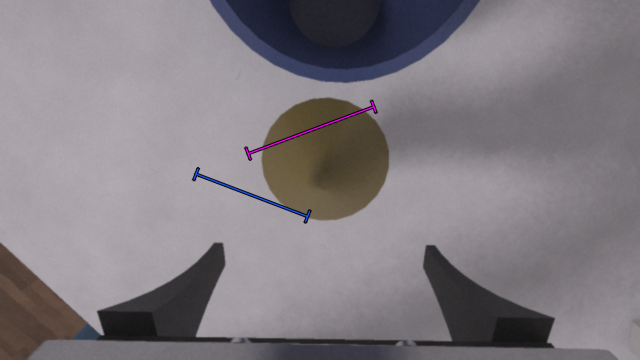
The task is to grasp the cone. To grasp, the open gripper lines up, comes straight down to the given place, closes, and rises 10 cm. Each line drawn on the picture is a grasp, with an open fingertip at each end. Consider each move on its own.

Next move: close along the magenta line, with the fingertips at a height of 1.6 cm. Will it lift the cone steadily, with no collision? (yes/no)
no

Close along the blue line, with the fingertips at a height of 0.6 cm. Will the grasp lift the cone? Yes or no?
No

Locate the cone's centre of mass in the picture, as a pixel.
[325, 168]
